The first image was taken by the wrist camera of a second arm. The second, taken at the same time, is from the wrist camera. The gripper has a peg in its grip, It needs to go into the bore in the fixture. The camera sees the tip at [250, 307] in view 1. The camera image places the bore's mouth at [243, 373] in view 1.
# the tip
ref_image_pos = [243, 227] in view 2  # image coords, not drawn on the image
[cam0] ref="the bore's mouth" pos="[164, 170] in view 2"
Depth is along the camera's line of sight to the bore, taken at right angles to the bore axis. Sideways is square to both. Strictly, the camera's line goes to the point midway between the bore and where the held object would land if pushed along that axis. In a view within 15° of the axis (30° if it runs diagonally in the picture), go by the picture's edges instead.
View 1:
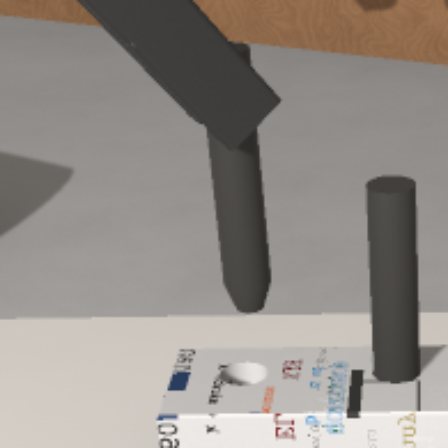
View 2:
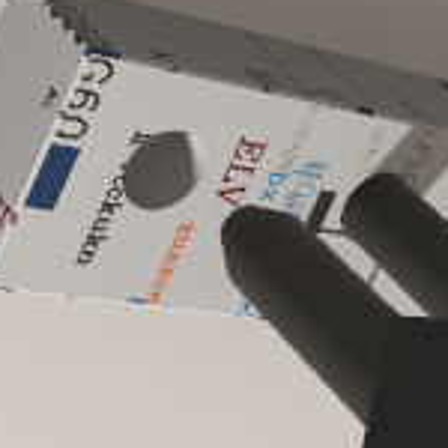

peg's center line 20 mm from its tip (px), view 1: [240, 207]
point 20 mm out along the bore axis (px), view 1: [235, 279]
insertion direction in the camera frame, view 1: [0.02, 0.86, 0.51]
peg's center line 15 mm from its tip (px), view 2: [314, 299]
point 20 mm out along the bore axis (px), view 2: [250, 265]
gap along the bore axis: 13.7 mm
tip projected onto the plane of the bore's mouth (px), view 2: [185, 165]
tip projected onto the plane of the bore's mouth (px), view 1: [255, 371]
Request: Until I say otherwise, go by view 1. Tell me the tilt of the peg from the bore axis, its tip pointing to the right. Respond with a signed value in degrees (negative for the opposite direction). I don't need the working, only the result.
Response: 1
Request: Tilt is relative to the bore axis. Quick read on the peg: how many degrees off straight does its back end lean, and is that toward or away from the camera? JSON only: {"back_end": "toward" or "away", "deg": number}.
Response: {"back_end": "away", "deg": 2}
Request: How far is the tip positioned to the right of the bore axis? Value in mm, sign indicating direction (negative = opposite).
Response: 2.4
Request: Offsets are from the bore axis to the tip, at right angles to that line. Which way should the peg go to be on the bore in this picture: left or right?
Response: left
